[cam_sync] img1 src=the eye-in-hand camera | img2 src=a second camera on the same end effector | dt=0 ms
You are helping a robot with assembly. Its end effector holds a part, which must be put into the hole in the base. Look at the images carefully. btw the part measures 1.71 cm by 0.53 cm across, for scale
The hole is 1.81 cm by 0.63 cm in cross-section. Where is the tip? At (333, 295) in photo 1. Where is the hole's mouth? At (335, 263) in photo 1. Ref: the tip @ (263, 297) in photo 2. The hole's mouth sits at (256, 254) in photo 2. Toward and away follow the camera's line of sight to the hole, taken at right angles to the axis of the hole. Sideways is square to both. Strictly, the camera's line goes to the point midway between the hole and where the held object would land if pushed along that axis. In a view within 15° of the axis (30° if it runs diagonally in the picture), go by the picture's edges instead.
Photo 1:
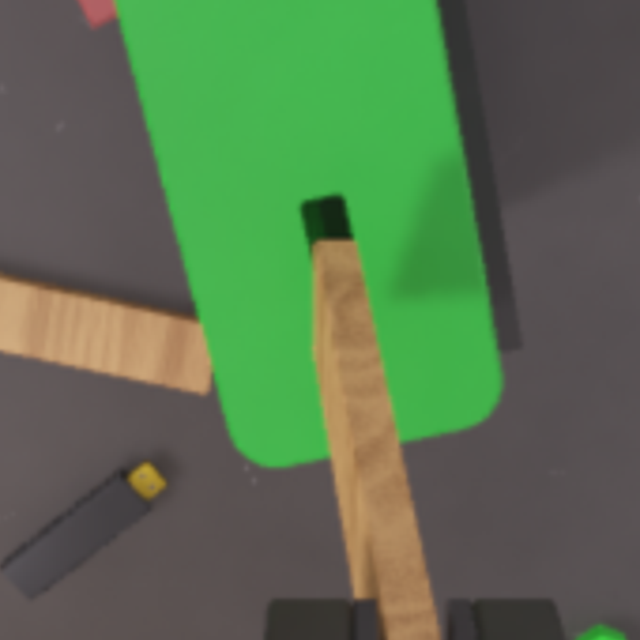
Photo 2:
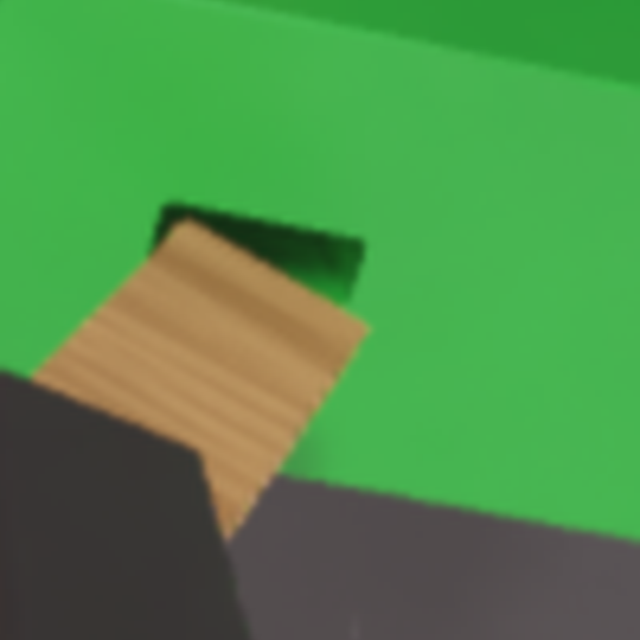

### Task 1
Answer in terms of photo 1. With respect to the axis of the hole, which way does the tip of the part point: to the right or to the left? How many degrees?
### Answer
Left, 7°

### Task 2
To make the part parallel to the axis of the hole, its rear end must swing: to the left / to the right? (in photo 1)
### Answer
Left

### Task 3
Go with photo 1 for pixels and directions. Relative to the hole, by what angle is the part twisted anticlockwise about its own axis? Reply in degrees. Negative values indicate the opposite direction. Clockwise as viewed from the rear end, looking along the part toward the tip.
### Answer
-12

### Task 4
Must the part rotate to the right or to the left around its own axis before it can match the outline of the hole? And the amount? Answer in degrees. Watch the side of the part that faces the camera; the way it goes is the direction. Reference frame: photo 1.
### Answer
Left, 12°

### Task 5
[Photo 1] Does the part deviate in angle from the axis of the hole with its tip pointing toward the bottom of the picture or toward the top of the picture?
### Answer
Up

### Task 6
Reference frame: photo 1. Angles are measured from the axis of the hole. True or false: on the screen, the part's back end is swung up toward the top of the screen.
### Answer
False

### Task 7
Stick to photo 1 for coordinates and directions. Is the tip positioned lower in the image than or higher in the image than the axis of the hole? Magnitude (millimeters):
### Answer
Lower, 1.2 mm

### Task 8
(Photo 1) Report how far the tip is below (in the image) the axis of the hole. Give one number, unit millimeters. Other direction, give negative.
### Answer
+1.2

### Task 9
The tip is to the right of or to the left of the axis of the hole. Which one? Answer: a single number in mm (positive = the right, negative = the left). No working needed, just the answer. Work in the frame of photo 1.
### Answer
-0.2
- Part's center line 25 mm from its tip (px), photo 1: (357, 419)
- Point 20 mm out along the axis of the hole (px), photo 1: (335, 301)
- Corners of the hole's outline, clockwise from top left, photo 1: (297, 202), (344, 191), (372, 323), (327, 332)
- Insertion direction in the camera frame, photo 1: [0.00, -0.47, 0.88]
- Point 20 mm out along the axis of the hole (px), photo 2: (289, 342)
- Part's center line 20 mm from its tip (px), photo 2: (197, 376)
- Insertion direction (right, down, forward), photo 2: [0.00, -0.47, 0.88]
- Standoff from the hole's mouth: 12.0 mm
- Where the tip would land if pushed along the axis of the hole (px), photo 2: (244, 246)
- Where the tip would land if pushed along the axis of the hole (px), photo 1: (333, 272)

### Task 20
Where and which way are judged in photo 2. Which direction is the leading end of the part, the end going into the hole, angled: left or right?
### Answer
right
